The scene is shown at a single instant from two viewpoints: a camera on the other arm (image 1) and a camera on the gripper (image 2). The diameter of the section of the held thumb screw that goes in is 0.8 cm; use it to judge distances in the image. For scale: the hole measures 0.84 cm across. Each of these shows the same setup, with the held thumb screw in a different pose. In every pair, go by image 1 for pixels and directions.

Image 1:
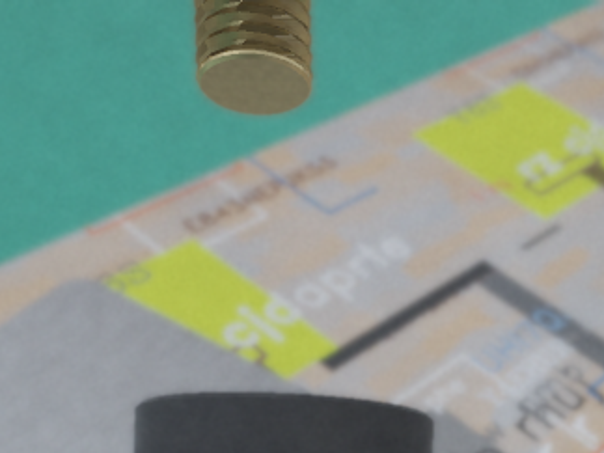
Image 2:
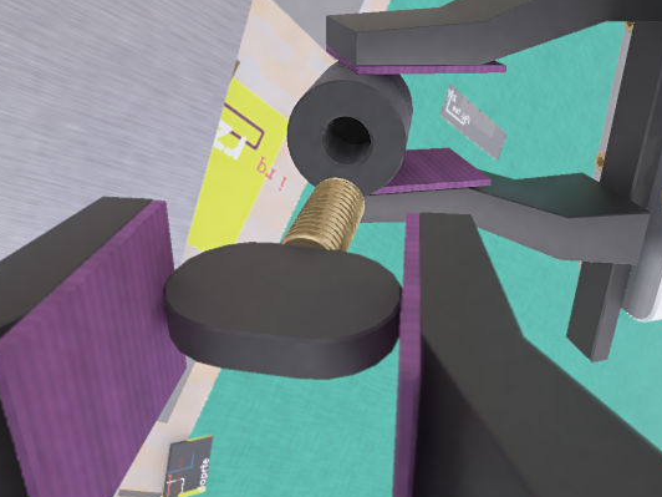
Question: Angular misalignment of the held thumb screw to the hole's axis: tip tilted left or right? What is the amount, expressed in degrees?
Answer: Right, 3°
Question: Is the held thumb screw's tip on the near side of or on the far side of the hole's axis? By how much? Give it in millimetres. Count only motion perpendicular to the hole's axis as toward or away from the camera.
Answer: Near side, 1.6 mm
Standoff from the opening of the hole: 21.6 mm

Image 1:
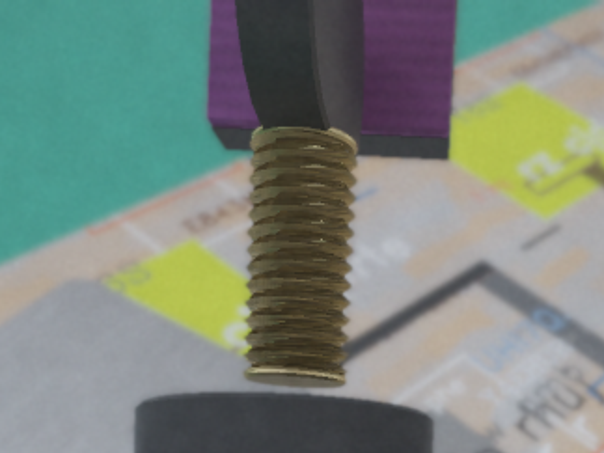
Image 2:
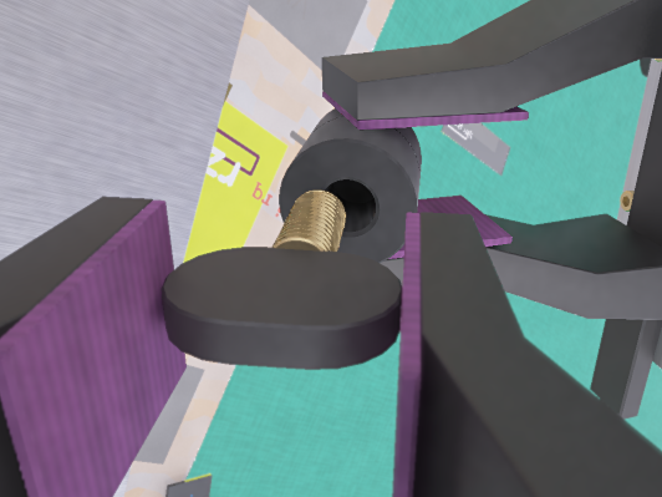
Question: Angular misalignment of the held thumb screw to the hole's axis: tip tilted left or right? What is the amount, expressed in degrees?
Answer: Left, 1°
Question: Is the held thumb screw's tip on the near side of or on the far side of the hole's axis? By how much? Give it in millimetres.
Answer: Far side, 3.7 mm
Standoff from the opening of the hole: 2.7 mm

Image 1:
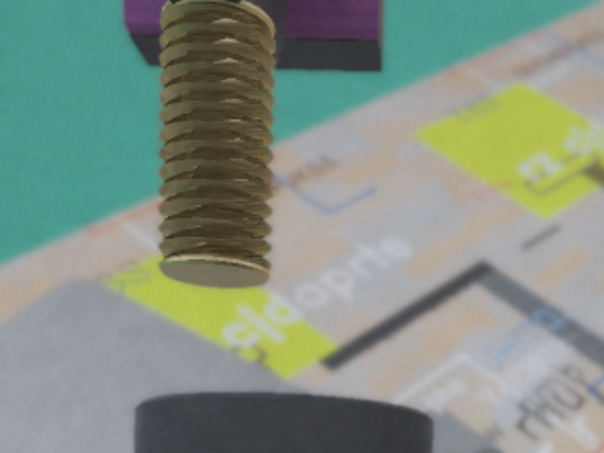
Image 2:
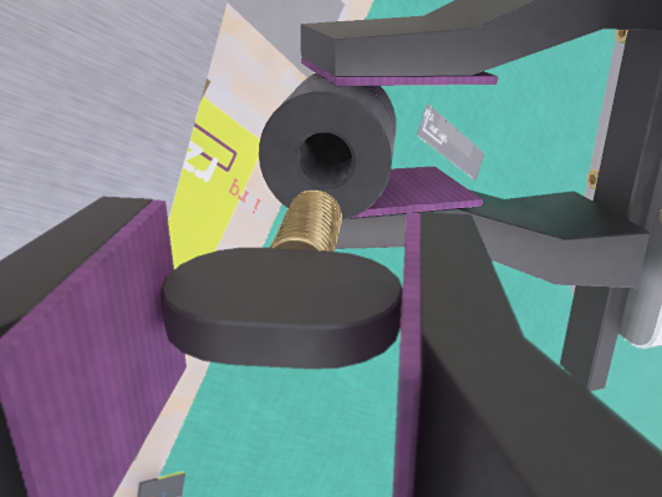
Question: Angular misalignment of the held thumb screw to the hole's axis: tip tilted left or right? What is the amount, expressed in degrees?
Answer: 0°
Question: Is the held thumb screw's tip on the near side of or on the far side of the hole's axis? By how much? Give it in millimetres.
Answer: Far side, 1.2 mm
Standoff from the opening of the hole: 9.4 mm

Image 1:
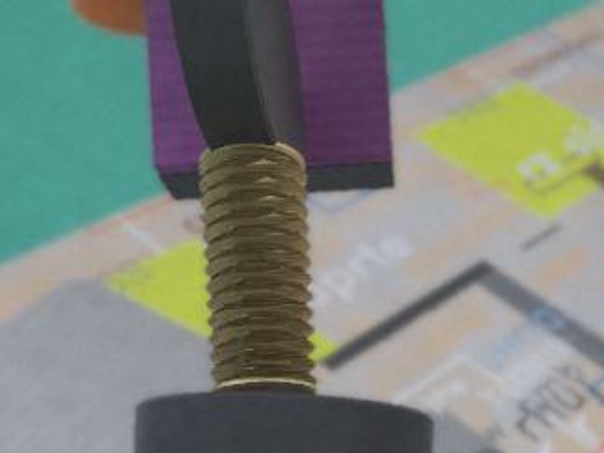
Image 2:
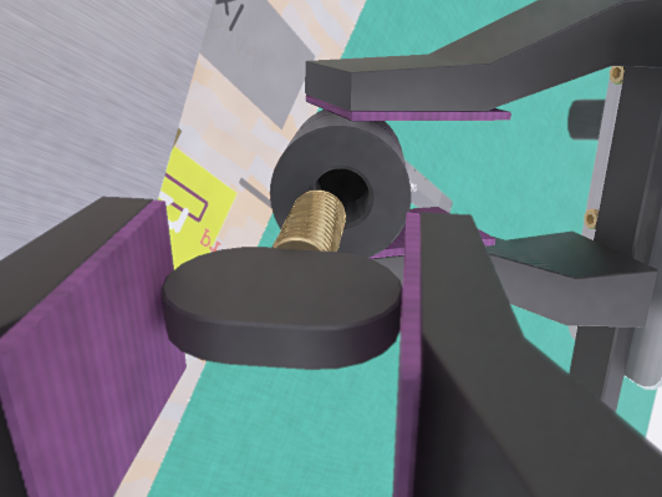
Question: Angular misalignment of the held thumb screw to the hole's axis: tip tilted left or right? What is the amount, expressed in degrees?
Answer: Right, 4°
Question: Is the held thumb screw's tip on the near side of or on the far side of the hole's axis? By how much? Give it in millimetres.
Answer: Far side, 3.4 mm
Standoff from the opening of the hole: 1.5 mm

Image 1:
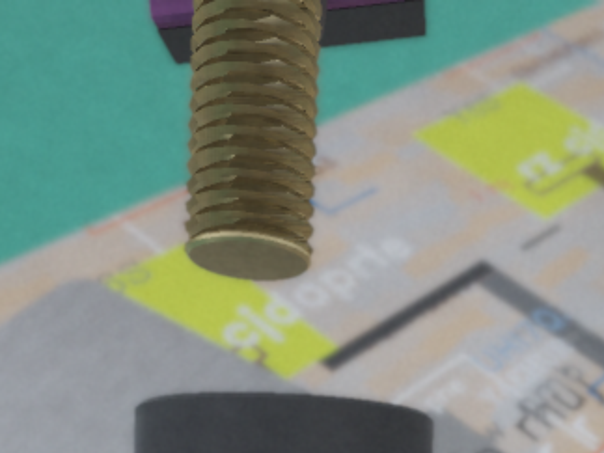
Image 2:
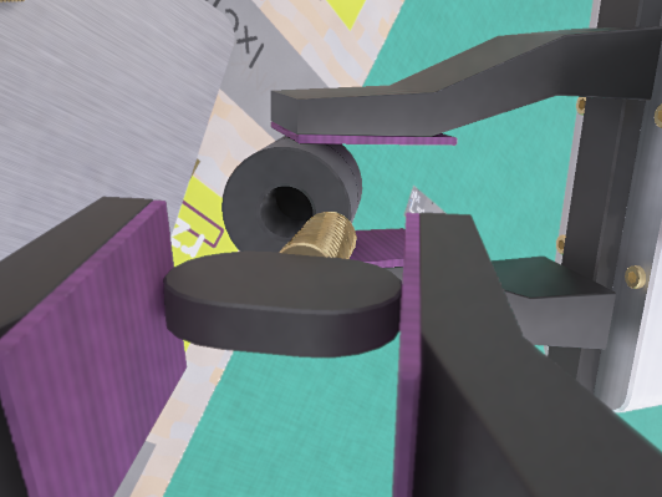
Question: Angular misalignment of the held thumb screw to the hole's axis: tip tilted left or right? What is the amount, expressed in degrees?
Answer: Left, 1°
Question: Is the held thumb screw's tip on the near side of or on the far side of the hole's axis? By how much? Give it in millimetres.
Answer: Near side, 7.7 mm
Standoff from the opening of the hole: 8.2 mm
